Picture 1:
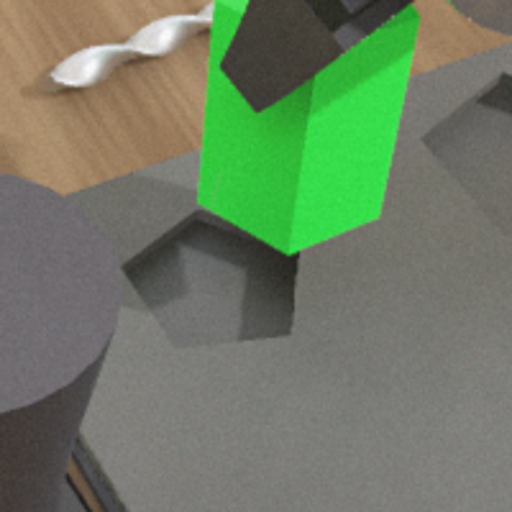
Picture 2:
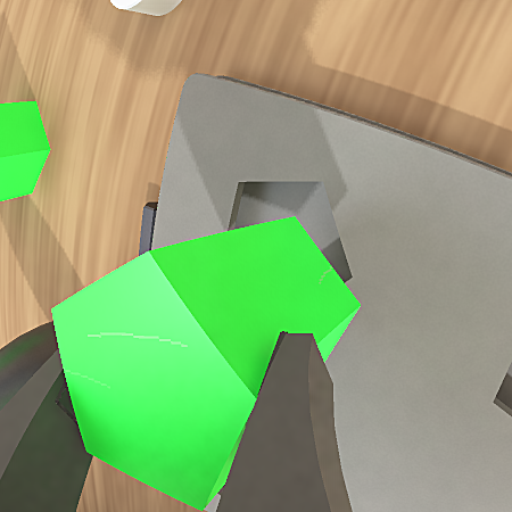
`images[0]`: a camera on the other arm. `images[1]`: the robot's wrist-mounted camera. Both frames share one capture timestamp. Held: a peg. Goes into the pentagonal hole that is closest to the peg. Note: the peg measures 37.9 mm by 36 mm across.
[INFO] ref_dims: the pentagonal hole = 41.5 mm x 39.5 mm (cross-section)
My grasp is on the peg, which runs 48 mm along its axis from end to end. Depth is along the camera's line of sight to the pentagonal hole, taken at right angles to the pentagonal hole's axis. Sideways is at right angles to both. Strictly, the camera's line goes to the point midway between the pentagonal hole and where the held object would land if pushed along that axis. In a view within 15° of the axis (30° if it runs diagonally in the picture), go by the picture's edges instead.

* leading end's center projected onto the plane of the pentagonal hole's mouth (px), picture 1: [274, 268]
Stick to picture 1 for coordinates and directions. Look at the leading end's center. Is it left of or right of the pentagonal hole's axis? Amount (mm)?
12.2 mm right
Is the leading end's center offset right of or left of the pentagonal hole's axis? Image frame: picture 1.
right
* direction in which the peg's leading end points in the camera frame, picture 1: [-0.07, 0.67, 0.74]
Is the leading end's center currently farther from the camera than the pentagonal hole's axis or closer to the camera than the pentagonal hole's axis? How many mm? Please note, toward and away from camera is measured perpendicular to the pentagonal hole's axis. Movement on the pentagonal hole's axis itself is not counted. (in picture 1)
5.9 mm farther
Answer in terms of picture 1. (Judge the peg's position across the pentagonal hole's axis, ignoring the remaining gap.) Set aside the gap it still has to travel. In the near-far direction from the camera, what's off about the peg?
It's too far from the camera.
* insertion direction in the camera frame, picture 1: [-0.09, 0.59, 0.80]
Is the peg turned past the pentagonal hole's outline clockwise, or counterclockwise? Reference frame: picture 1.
counterclockwise
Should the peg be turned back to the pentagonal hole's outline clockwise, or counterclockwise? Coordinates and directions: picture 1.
clockwise
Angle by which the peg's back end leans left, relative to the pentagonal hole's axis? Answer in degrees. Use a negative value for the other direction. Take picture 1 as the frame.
1
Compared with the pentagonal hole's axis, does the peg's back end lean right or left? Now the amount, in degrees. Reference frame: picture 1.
1° left
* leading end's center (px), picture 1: [288, 190]
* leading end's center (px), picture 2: [275, 304]
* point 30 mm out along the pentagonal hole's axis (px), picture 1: [229, 185]
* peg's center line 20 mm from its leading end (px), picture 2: [231, 331]
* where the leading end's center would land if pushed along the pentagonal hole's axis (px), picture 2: [321, 274]
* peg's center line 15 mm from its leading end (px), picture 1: [296, 133]
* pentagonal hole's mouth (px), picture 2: [280, 247]
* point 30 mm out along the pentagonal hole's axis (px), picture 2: [216, 278]
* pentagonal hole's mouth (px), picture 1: [217, 280]
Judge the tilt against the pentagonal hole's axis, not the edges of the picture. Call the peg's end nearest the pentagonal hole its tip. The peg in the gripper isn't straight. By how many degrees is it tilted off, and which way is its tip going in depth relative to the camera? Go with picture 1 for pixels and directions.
6°, tip toward the camera
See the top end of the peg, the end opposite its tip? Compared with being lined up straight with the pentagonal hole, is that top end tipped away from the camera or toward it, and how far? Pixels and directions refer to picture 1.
Away from the camera, 6 degrees.
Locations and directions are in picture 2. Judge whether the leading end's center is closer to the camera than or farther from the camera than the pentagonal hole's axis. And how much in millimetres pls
7.3 mm closer
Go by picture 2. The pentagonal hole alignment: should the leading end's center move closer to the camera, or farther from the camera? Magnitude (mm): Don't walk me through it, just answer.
7.3 mm farther
